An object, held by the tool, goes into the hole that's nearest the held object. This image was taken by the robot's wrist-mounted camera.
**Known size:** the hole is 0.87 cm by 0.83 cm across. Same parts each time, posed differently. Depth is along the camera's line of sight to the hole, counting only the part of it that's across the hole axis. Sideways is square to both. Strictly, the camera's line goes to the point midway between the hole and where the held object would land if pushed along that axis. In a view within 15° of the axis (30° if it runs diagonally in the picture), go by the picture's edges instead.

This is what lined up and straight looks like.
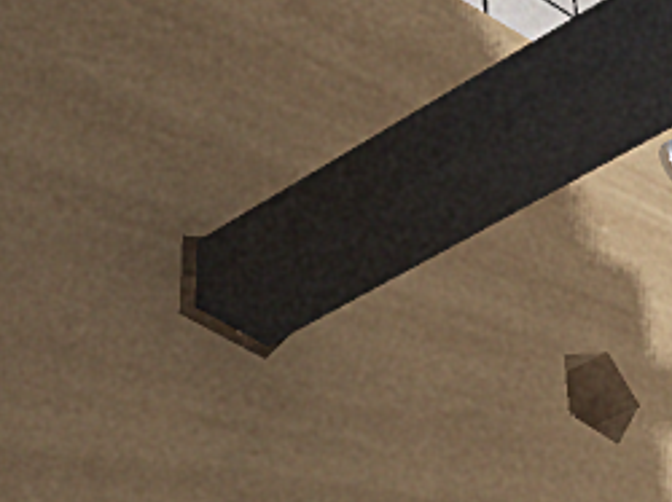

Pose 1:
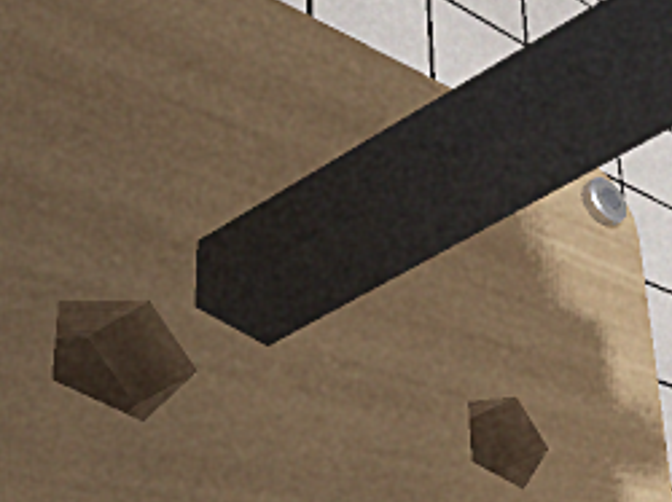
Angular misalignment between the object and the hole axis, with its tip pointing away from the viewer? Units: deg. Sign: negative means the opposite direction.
0
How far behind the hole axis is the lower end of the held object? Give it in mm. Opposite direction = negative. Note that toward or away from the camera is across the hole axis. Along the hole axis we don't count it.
1.7
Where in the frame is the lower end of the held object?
(245, 291)
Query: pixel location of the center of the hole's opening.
(122, 354)

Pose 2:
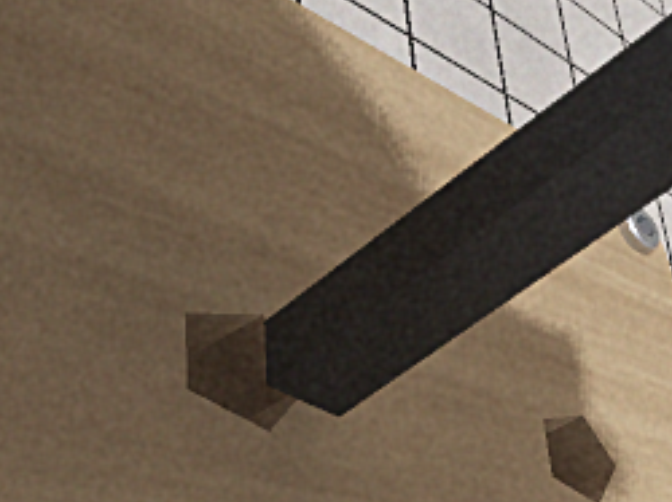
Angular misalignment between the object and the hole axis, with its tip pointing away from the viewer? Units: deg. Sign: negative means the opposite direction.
7
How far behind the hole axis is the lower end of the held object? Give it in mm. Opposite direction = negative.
1.1
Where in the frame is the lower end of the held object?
(313, 365)
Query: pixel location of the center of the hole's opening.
(244, 366)
